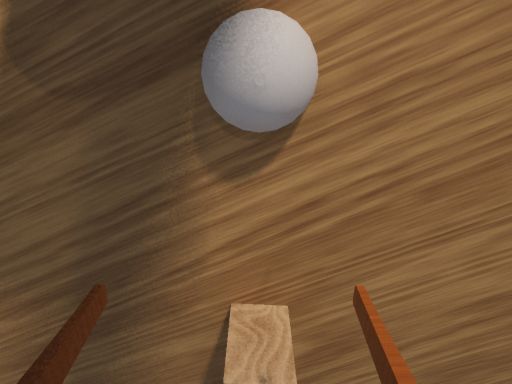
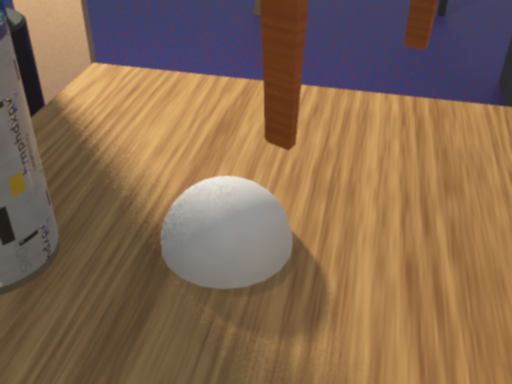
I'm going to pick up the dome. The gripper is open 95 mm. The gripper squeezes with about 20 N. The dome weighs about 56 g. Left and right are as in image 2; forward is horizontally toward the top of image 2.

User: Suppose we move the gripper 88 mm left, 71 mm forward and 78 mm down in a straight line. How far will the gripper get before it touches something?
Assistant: All the way
